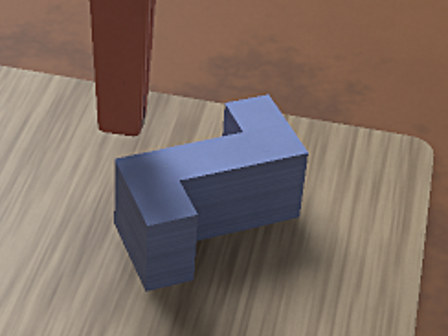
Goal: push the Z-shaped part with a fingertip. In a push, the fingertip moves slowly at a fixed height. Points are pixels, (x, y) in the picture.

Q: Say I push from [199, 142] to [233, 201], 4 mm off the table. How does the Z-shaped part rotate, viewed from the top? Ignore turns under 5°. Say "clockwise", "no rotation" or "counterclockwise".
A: clockwise
